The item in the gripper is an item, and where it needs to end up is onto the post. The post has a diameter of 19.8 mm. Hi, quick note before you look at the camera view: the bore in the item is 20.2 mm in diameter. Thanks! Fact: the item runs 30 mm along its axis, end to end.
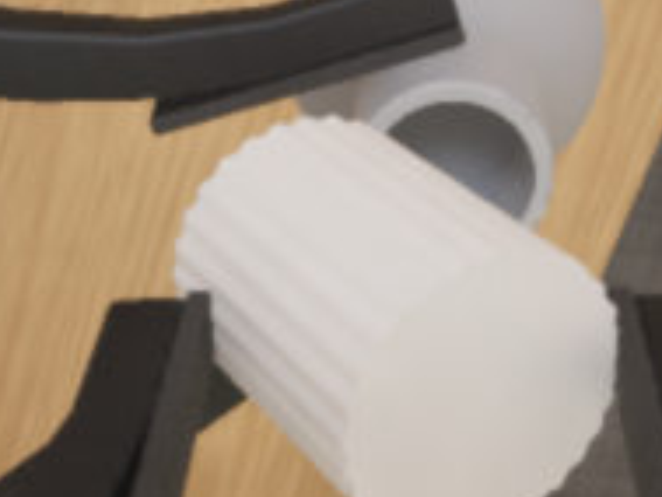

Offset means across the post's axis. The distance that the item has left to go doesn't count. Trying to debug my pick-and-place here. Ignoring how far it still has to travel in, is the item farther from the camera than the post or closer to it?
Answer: Farther

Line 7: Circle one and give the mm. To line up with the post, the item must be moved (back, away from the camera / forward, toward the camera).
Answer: Forward, toward the camera, 1.3 mm

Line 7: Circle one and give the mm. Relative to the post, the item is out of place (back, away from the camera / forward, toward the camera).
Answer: Back, away from the camera, 1.3 mm

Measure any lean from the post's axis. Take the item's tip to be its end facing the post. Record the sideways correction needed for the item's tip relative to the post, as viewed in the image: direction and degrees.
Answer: Right, 31°

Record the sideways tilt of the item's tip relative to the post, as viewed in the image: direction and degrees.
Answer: Left, 31°

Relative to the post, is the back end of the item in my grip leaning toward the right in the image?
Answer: Yes

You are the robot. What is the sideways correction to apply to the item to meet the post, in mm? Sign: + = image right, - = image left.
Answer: +13.7 mm
